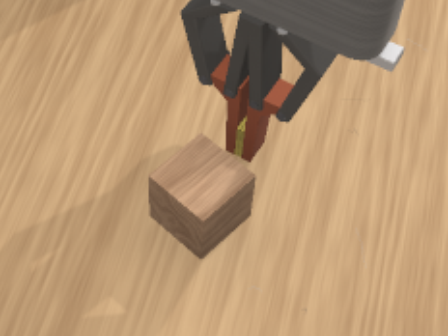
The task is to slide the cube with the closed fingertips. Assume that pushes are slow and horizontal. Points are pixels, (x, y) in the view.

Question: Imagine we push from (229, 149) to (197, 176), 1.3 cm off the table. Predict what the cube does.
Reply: It slides, and turns counterclockwise by about 20° (seen from above).
